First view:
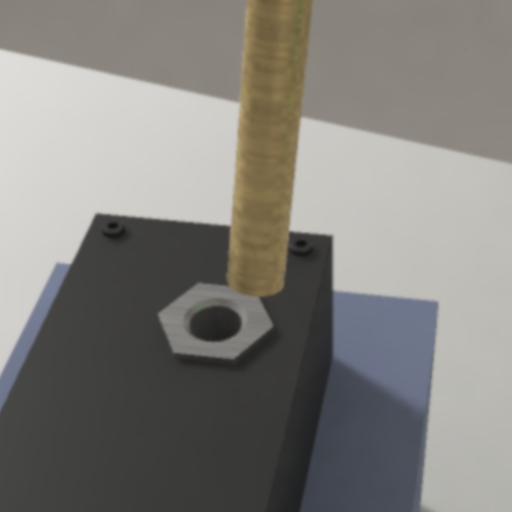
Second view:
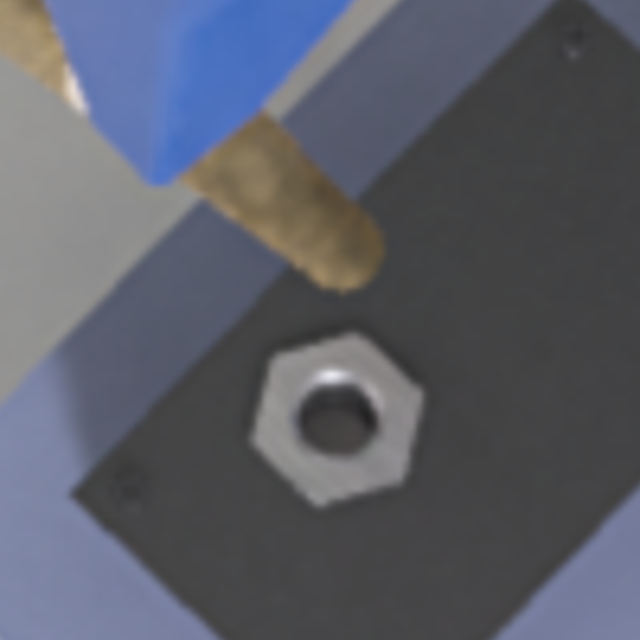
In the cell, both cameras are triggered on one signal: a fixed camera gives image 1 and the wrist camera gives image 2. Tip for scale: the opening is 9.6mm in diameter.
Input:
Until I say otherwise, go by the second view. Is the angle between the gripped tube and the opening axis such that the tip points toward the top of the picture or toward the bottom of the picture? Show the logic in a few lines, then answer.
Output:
Tip at (342, 249)
50 mm back along its center line: (245, 164)
If it were straight, that would be at (351, 119)
The difference has a component of 41.4 px toward the bottom of the picture
At about 10.87 px/mm, that's 41.4 / 10.87 = 3.8 mm
Its back end leans asin(3.8 / 50) = 4° that way, so its tip points toward the top of the picture
So: Up
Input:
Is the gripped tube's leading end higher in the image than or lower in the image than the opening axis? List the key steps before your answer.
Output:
Tip at (342, 249), opening at (337, 418)
Gap along the axis ≈ 21.0 mm
Pushed straight in, it lands at (339, 288)
Its miss has a component of 129.4 px toward the top of the picture
Scale that way ≈ 8.14 px/mm
Offset = 129.4 / 8.14 = 15.9 mm
So: Higher
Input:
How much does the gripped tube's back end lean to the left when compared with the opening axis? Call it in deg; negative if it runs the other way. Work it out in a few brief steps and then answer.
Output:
Tip at (342, 249)
50 mm back along its center line: (245, 164)
If it were straight, that would be at (351, 119)
The difference has a component of 106.8 px to the left
At about 11.5 px/mm, that's 106.8 / 11.5 = 9.3 mm
Its back end leans asin(9.3 / 50) = 11° that way, so its tip points to the right
So: 11
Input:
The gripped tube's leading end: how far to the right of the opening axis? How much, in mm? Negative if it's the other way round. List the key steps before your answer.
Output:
Tip at (342, 249), opening at (337, 418)
Gap along the axis ≈ 21.0 mm
Pushed straight in, it lands at (339, 288)
Its miss has a component of 3.9 px to the right
Scale that way ≈ 8.31 px/mm
Offset = 3.9 / 8.31 = 0.5 mm
So: 0.5
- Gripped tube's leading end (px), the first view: (255, 281)
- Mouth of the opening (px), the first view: (215, 319)
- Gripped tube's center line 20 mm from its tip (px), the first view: (265, 168)
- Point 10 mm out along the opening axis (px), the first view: (211, 278)
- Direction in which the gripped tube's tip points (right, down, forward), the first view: [-0.08, 0.83, 0.55]
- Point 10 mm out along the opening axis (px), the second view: (339, 405)
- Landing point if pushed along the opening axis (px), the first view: (260, 372)
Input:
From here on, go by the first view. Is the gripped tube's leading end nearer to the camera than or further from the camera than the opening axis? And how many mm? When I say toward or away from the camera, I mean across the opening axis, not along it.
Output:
14.1 mm nearer
